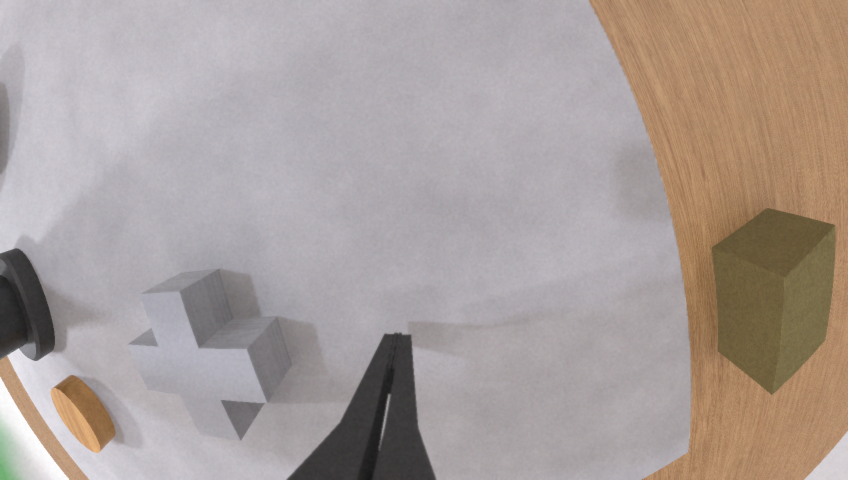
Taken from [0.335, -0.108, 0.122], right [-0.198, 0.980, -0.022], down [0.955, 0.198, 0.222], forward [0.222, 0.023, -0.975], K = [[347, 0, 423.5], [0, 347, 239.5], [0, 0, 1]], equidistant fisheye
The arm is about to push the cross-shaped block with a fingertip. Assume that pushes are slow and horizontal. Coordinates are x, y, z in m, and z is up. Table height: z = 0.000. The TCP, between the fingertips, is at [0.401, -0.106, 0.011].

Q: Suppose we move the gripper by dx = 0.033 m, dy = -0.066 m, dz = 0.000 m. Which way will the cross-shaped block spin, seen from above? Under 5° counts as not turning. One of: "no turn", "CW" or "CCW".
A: CW
